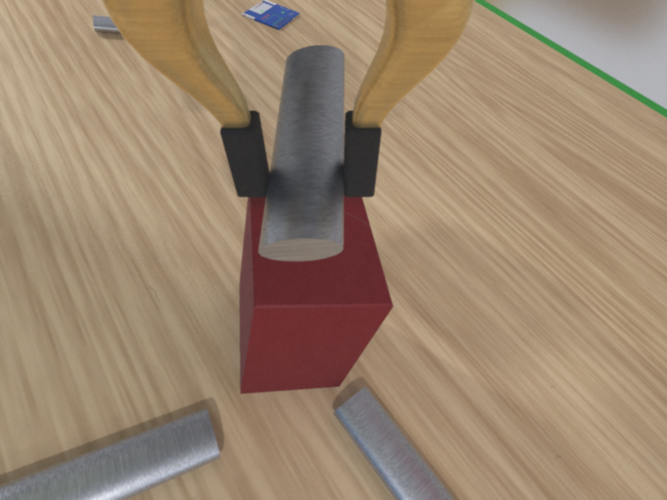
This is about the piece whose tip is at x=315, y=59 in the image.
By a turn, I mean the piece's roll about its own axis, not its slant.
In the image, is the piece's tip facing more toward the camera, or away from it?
away

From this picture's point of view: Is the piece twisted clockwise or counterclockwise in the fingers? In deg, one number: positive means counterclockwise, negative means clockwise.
9.0

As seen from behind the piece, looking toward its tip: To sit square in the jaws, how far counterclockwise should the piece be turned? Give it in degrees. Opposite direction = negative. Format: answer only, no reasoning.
-9.0
